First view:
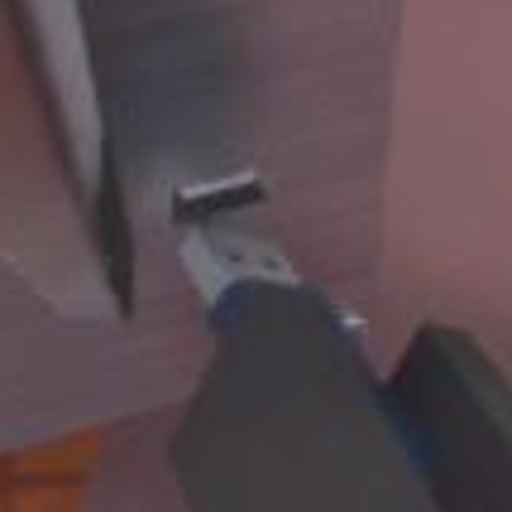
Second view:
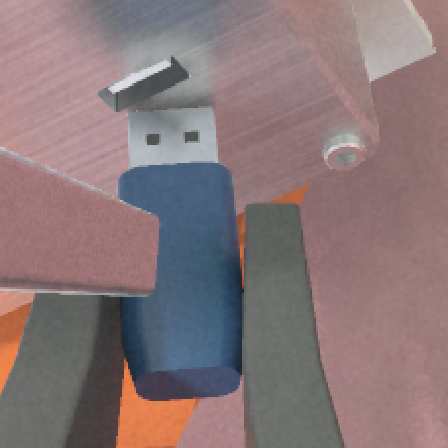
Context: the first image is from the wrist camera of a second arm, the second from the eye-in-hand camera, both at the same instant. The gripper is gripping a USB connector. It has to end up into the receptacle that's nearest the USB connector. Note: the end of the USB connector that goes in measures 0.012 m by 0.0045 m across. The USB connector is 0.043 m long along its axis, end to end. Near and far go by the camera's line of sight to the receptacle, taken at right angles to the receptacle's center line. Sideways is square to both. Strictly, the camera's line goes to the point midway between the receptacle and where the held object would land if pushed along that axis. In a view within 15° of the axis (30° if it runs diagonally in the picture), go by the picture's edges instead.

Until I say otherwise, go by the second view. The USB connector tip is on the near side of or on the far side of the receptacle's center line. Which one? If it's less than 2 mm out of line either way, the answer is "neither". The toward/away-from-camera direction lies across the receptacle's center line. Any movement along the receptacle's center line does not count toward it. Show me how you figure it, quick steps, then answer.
The second view: tip at [171, 119], receptacle at [143, 84]
The first view: tip at [226, 245], receptacle at [221, 195]
Let g be the gap along the axis, d the offset away from the second view's camera, and s the offset to the right in the second view
s ≈ 3.7 mm
In the second view it looks 4.9 mm out along the axis: 0.71 g + 0.71 d - 0.01 s = 4.9
In the first view it looks -2.8 mm across the axis (right is positive): -0.83 d + 0.56 s = -2.8
Solving: g = 1.1 mm, d = 5.9 mm
Answer: far side
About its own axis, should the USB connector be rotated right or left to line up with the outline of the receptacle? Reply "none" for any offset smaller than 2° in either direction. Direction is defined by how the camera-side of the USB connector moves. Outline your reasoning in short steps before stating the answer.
Across its tip, its midline runs from [128, 121] to [214, 116]
Matched to the receptacle, that would run from [136, 135] to [207, 102]
So it's rolled about 29° right
Answer: left
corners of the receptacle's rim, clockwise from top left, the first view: [171, 191], [271, 166], [270, 199], [172, 224]
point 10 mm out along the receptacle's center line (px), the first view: [255, 248]
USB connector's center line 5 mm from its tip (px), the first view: [242, 272]
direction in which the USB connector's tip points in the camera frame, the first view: [-0.42, -0.67, 0.61]
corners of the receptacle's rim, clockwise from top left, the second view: [95, 92], [171, 54], [191, 77], [116, 113]
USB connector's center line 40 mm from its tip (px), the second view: [186, 360]
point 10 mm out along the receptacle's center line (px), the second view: [145, 138]
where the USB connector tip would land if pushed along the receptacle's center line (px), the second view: [171, 112]
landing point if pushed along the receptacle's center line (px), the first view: [222, 239]
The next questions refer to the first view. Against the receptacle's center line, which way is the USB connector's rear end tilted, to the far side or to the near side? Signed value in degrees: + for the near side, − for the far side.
0
